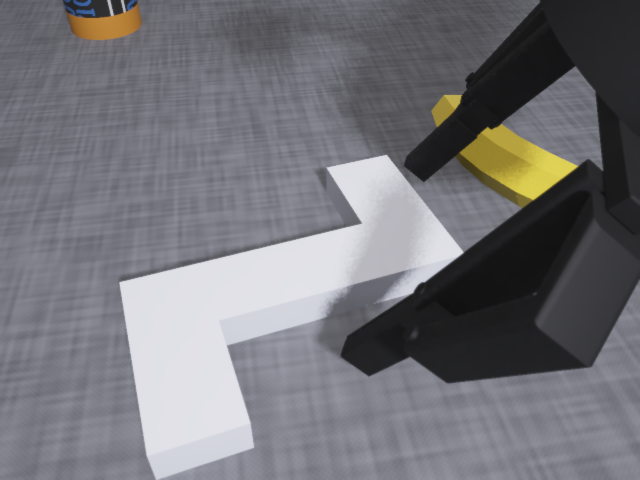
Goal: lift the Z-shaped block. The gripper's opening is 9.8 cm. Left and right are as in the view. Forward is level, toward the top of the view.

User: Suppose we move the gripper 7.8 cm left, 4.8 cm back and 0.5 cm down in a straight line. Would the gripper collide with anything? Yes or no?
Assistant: Yes
